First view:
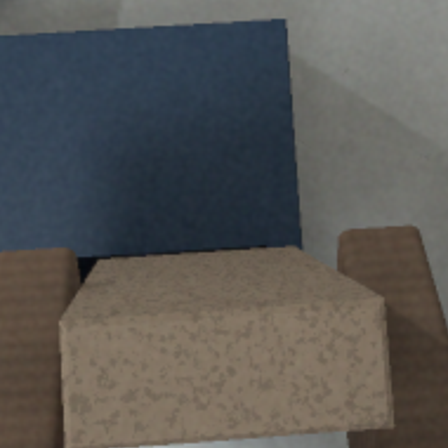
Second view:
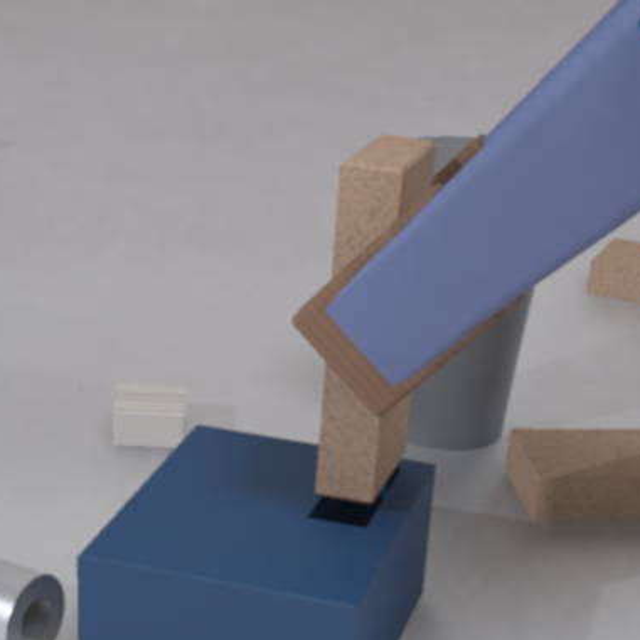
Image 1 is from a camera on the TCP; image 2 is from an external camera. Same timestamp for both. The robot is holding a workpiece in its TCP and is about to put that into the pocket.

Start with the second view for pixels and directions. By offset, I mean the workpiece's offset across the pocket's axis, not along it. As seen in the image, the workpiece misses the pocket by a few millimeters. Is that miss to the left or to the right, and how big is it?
To the right, 0.9 mm
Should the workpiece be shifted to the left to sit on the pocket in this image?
Yes
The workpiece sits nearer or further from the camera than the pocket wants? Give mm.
Further, 4.5 mm.
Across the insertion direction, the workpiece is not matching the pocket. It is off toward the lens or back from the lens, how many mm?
Back from the lens, 4.5 mm.
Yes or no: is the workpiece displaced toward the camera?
No
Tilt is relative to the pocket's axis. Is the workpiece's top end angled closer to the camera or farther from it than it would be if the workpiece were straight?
It's angled farther from the camera.
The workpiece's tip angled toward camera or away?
toward
